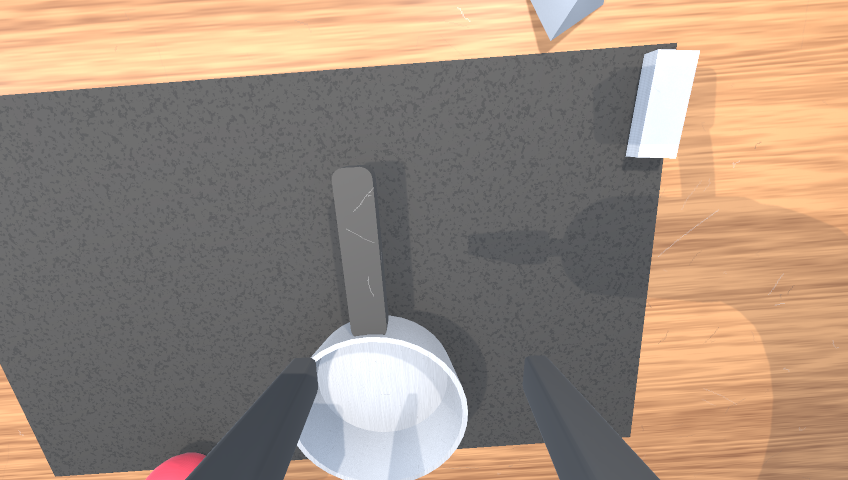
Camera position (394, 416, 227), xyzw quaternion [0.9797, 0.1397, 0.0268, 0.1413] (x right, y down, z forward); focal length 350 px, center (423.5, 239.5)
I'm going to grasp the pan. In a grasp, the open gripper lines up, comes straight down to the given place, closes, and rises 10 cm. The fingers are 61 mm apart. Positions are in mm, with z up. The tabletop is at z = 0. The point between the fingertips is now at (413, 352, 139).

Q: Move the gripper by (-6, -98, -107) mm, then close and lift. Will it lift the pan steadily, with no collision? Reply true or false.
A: false
